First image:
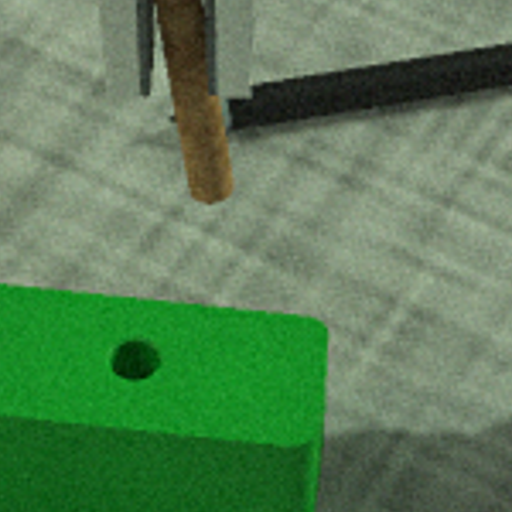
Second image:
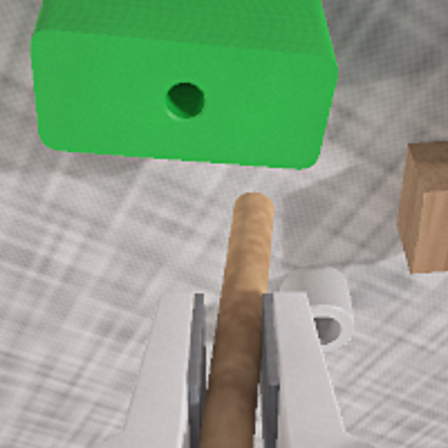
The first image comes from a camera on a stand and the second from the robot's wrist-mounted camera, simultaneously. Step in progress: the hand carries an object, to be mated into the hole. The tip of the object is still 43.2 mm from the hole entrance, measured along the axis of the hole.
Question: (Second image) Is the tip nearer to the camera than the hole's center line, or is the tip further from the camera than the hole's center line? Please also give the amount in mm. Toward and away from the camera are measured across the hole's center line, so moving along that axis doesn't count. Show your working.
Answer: The second image: tip at [254, 209], hole at [185, 102]
The first image: tip at [211, 187], hole at [134, 358]
Let g be the gap along the axis, d the offset away from the second image's camera, and s the offset to the right in the second image
s ≈ 13.6 mm
In the second image it looks 18.5 mm out along the axis: 0.5 g + 0.86 d - 0.07 s = 18.5
In the first image it looks 28.6 mm out along the axis: 0.62 g - 0.78 d - 0.03 s = 28.6
Solving: g = 43.5 mm, d = -2.6 mm
Answer: nearer, 2.6 mm
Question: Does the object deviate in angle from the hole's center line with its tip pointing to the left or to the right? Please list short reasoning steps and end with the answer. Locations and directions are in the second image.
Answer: Tip at [254, 209]
50 mm back along its center line: [229, 421]
If it were straight, that would be at [271, 425]
The difference has a component of 42.8 px to the left
At about 6.9 px/mm, that's 42.8 / 6.9 = 6.2 mm
Its back end leans asin(6.2 / 50) = 7° that way, so its tip points to the right
Answer: right
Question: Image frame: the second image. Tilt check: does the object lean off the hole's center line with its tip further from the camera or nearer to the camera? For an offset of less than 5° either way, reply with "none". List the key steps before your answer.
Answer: If it were straight, the object would be seen about 38° from end-on
It's seen about 37° from end-on
Its back end leans 38 - 37 = 1° nearer to the camera, so its tip points further from the camera
Answer: none
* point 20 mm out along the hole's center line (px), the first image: [133, 286]
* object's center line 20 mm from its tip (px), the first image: [197, 105]
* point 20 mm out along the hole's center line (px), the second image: [184, 152]
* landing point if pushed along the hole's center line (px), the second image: [244, 89]
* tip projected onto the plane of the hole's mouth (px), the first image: [210, 347]
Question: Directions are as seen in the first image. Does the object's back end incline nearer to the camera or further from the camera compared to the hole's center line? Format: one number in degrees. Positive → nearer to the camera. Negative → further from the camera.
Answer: -1
